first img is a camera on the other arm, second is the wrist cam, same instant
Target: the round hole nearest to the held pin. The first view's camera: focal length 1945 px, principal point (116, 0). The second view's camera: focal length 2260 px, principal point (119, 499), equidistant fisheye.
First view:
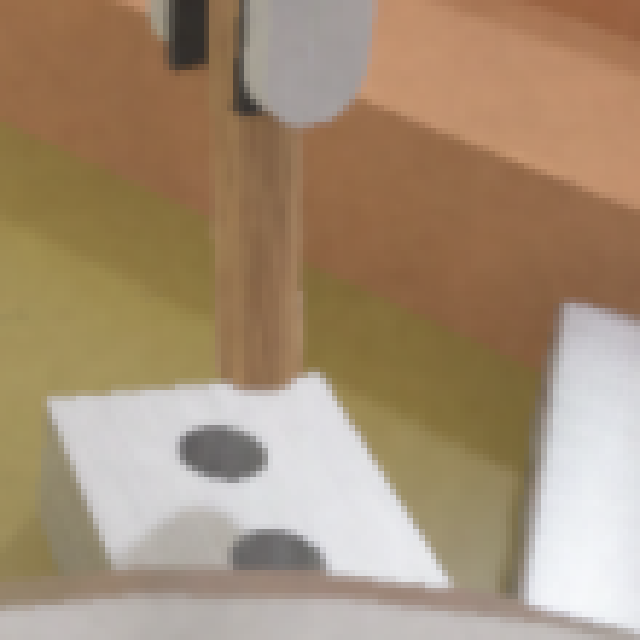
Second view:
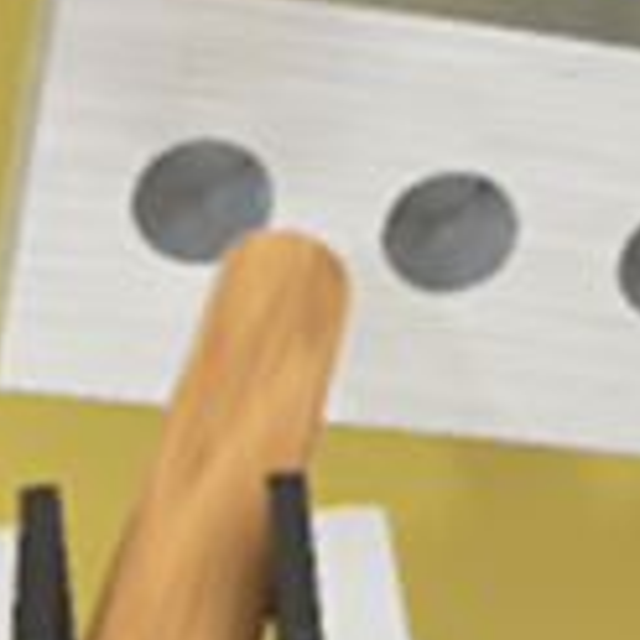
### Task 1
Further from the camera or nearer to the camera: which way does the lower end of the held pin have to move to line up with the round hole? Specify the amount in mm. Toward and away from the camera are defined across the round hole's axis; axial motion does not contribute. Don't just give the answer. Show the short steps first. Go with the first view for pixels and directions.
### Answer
The first view: leading end at (259, 382), round hole at (222, 452)
The second view: leading end at (285, 280), round hole at (203, 203)
Let g be the gap along the axis, d the offset away from the first view's camera, and s the offset to the right in the first view
s ≈ 3.2 mm
In the first view it looks 8.8 mm out along the axis: 0.81 g + 0.59 d = 8.8
In the second view it looks 6.8 mm out along the axis: 0.49 g - 0.61 d - 0.62 s = 6.8
Solving: g = 13.5 mm, d = -3.6 mm
=> further, 3.6 mm
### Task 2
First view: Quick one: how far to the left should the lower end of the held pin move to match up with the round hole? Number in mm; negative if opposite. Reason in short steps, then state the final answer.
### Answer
Leading end at (259, 382), round hole at (222, 452)
Gap along the axis ≈ 13.5 mm
Pushed straight in, it lands at (246, 474)
Its miss has a component of 26.4 px to the right
Scale that way ≈ 8.19 px/mm
Offset = 26.4 / 8.19 = 3.2 mm
=> 3.2
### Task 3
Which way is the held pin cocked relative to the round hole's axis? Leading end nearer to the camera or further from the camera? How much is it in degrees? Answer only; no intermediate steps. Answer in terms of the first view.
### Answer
nearer, 14°
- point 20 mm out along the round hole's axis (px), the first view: (241, 315)
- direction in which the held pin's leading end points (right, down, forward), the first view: [0.03, 0.99, 0.16]
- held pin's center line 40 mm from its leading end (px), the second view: (182, 616)
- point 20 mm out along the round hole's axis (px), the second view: (231, 338)
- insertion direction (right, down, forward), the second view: [-0.07, -0.59, 0.80]
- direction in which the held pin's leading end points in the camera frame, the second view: [0.21, -0.58, 0.79]
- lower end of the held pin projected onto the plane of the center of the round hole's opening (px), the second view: (263, 193)
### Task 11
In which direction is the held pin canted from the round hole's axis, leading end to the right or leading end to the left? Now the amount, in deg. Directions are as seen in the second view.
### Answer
right, 16°
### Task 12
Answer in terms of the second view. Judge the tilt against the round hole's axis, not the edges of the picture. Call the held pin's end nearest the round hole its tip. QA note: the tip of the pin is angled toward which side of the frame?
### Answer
Right
